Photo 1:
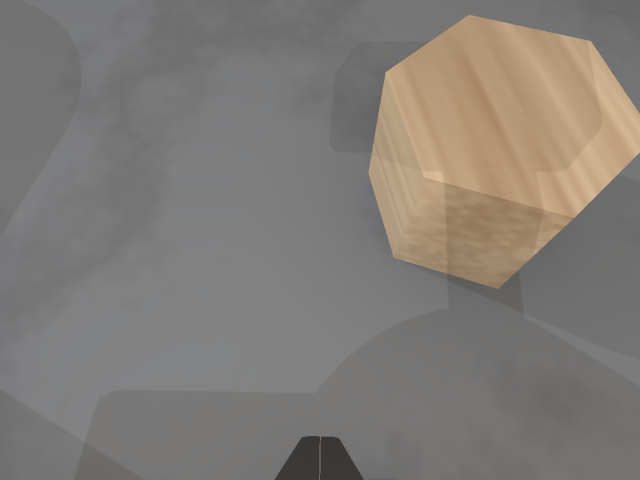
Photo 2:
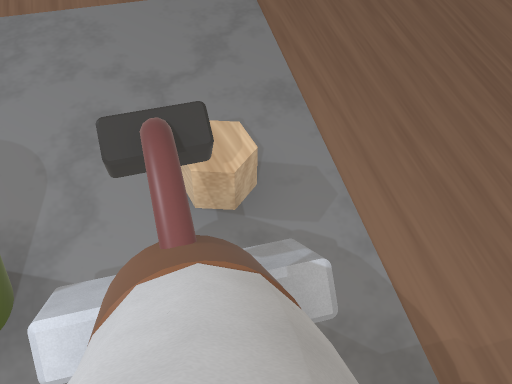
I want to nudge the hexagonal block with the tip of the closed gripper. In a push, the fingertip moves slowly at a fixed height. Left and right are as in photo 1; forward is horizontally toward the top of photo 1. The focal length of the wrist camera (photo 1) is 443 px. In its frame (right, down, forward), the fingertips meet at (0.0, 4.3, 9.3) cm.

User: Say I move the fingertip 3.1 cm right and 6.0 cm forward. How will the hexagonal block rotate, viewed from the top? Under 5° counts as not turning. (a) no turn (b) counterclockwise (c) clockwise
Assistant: c

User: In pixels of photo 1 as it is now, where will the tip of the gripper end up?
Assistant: (434, 200)
